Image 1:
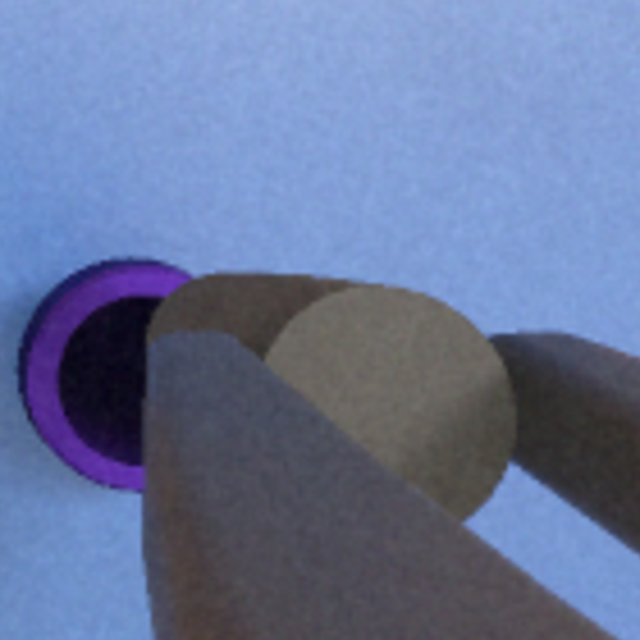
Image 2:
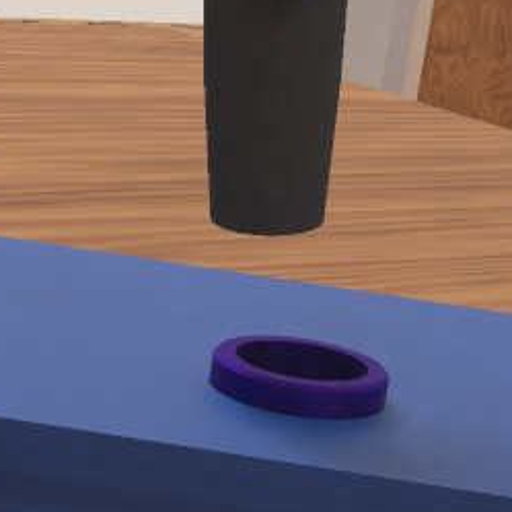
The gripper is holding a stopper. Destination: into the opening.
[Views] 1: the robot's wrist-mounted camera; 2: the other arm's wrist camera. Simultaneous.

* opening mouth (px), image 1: (143, 380)
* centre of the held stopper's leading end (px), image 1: (226, 353)
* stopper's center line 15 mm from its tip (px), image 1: (310, 384)
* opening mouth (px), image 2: (301, 360)
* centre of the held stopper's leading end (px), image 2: (267, 218)
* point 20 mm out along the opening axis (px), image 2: (337, 144)
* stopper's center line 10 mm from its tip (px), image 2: (271, 108)
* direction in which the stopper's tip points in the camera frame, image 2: [0.00, 0.90, 0.43]
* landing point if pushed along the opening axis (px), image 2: (246, 351)
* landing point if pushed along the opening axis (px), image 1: (158, 309)
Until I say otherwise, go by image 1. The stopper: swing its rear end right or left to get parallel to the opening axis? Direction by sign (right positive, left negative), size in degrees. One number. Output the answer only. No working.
4.3
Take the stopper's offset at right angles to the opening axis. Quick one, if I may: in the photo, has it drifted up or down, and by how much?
Up, 5 mm
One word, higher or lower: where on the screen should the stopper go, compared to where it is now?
lower
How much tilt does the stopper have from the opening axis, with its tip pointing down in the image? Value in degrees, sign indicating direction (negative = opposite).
7.2
